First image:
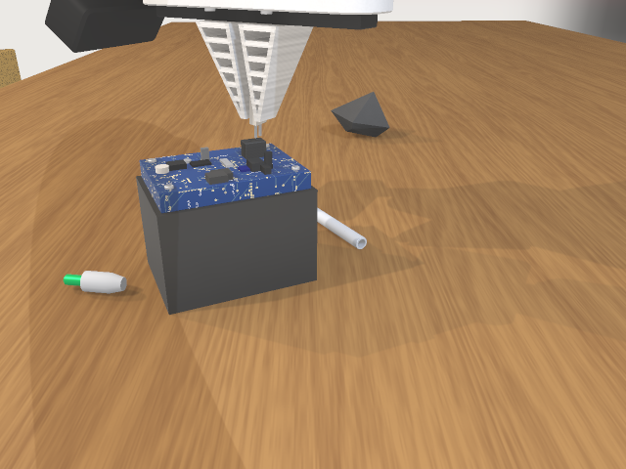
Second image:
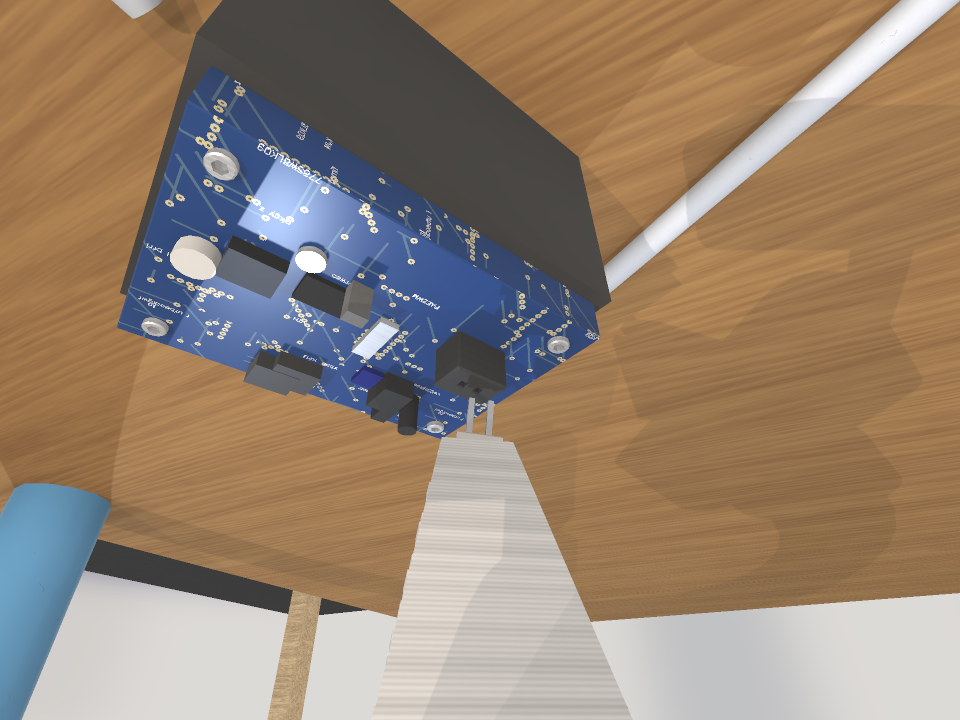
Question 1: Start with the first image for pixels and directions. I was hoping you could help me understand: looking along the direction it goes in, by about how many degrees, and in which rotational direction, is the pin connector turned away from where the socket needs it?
28.8° counterclockwise

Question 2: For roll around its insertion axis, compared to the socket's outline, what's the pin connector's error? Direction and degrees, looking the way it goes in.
Counterclockwise 28.8°

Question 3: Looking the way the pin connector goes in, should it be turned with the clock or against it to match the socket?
With it

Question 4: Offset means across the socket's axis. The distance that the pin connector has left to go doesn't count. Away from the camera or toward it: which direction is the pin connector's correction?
Toward the camera.

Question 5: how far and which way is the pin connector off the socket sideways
2.4 mm right

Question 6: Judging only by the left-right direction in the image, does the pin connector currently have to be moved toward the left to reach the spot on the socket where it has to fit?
Yes

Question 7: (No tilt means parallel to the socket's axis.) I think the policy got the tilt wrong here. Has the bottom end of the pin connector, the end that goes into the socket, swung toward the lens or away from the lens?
away
